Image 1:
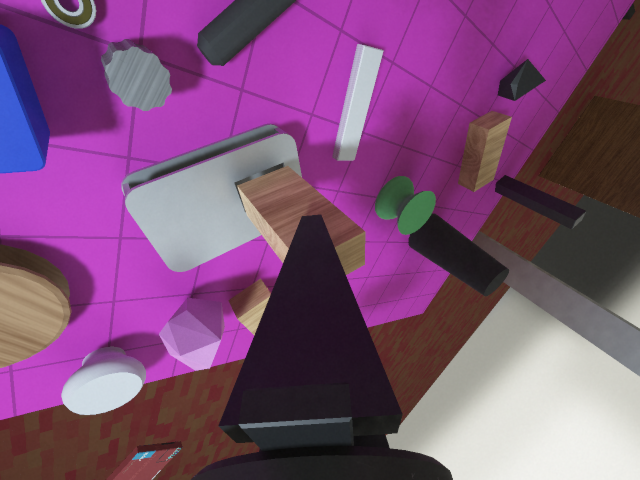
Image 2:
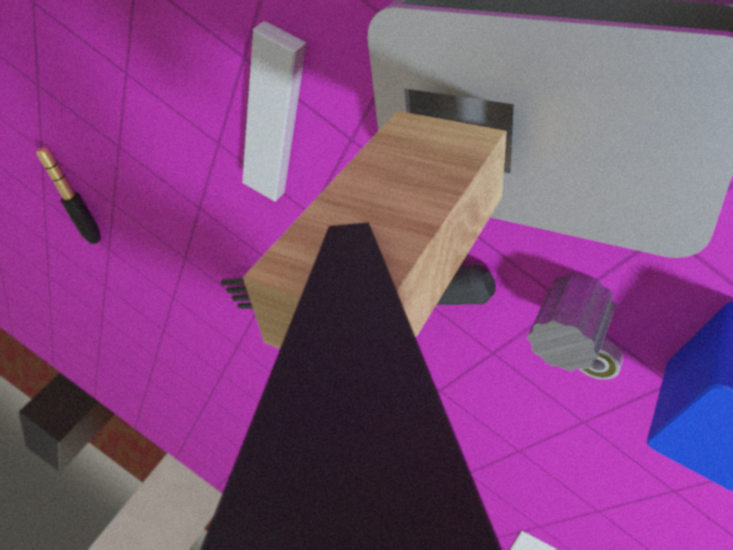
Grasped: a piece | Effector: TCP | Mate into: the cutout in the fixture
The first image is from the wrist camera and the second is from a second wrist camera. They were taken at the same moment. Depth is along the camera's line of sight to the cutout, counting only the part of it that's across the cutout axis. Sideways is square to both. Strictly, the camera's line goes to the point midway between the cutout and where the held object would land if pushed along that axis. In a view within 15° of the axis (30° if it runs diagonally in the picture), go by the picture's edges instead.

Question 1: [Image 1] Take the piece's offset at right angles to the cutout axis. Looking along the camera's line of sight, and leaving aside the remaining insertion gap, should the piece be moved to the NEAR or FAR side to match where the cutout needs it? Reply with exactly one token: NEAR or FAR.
FAR
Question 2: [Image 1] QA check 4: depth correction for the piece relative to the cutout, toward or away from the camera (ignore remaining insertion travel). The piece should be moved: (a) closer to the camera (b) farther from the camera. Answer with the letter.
b
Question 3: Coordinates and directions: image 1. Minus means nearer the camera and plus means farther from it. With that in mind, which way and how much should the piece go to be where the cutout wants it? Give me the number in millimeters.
+2.6 mm
